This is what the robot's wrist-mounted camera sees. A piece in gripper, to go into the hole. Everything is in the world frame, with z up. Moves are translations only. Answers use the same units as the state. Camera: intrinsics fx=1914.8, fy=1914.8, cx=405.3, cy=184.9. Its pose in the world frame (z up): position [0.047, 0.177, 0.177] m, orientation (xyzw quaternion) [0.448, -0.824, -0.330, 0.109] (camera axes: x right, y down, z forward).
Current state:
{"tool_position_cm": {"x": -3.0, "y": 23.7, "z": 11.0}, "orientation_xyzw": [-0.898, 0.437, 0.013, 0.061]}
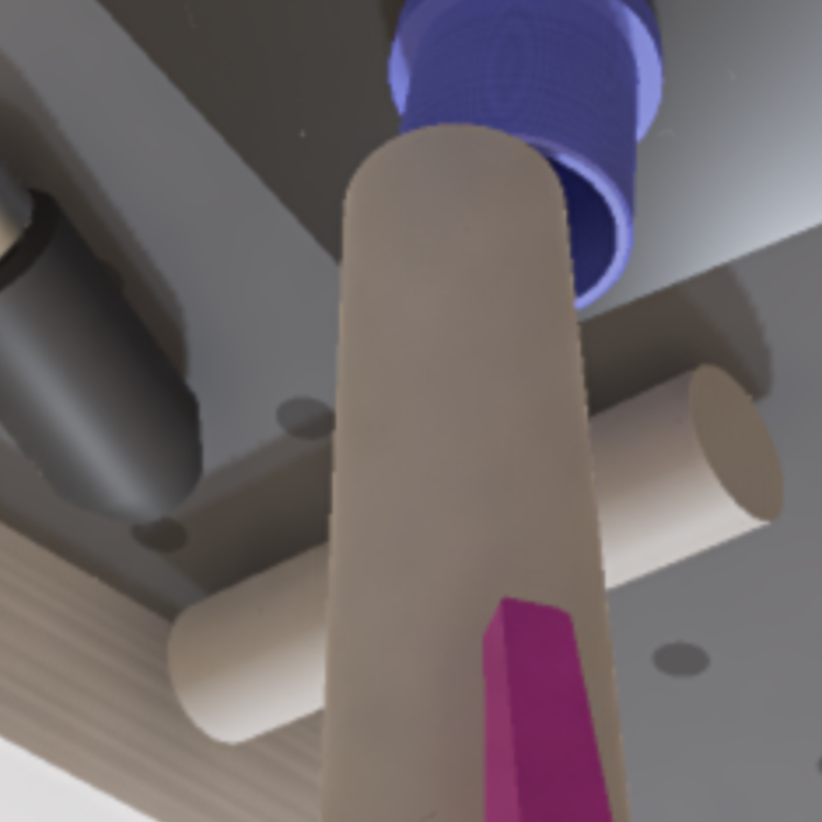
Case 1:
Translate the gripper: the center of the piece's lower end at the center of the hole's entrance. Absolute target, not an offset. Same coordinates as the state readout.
{"x": -3.5, "y": 23.6, "z": 10.8}
